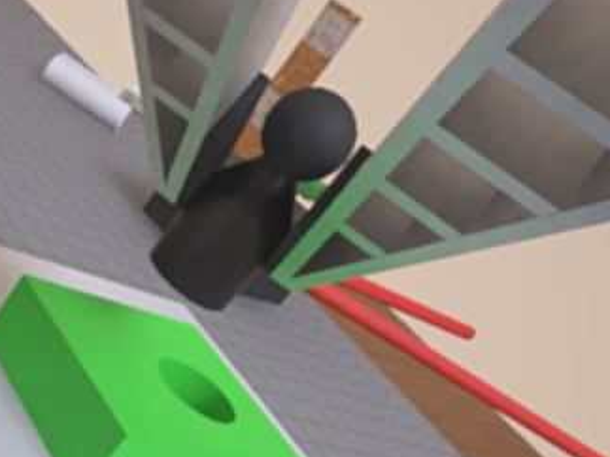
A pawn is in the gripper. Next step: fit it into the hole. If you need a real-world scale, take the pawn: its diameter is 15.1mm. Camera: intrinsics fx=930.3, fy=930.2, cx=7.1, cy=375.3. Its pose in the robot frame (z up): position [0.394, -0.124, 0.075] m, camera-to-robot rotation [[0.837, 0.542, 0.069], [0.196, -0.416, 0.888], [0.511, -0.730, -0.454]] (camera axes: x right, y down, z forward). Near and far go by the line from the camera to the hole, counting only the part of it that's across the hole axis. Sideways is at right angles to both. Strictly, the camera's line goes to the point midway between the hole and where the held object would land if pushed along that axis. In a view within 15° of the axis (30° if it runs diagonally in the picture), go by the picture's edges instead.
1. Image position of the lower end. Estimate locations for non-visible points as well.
[185, 281]
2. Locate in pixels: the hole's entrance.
[196, 390]
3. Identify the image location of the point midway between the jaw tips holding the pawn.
[245, 211]
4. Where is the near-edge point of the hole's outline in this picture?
[187, 405]
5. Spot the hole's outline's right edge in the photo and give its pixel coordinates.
[235, 420]
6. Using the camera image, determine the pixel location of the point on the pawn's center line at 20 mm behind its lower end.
[269, 181]
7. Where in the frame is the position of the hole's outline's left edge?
[158, 360]
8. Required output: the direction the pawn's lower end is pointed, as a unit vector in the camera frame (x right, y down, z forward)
[-0.54, 0.70, 0.46]
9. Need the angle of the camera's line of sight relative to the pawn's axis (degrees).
73.7
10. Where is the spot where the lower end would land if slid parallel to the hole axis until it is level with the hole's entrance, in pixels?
[135, 346]
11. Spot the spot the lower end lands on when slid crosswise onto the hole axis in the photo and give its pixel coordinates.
[249, 326]
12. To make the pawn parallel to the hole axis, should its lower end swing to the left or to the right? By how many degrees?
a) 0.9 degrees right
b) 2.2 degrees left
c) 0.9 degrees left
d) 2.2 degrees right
d
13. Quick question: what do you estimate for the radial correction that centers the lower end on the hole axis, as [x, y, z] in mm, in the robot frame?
[12.5, -1.2, 0.0]
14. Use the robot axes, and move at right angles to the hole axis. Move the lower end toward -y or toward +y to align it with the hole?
-y
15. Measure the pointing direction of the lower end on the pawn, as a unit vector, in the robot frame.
[-0.04, 0.01, -1.00]
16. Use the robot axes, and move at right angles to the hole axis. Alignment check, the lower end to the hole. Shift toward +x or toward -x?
+x
